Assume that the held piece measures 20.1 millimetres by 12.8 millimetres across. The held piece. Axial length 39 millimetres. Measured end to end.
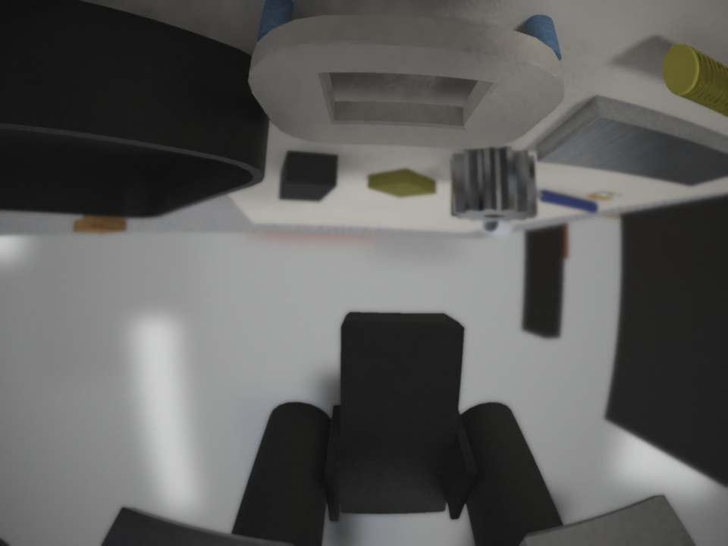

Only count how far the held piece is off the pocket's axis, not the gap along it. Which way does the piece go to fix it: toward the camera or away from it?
Toward the camera, 1.8 mm.
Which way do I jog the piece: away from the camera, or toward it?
toward
